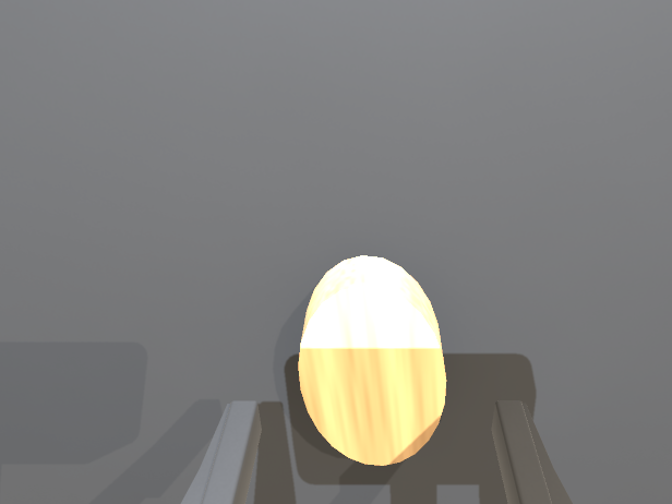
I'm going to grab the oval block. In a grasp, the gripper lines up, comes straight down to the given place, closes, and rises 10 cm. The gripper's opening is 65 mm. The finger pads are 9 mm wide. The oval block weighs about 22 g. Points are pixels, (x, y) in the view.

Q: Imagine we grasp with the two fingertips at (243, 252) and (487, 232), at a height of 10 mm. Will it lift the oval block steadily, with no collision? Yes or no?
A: No
